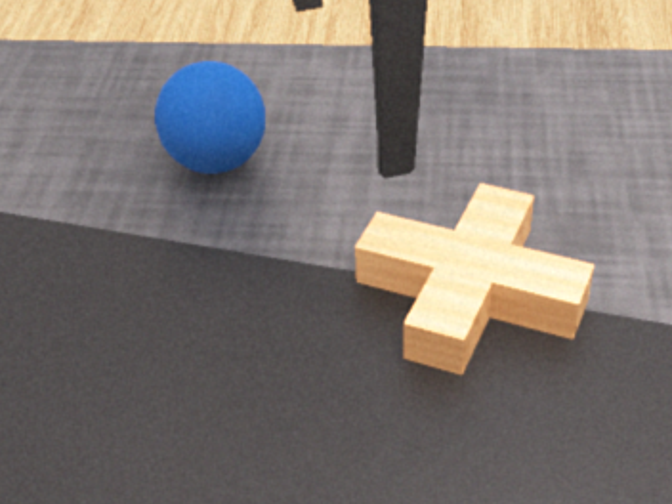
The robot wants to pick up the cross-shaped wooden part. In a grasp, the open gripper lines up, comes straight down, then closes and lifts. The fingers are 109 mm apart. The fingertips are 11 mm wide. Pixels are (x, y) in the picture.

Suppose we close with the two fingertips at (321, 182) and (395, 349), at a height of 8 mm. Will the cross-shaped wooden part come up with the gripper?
No.
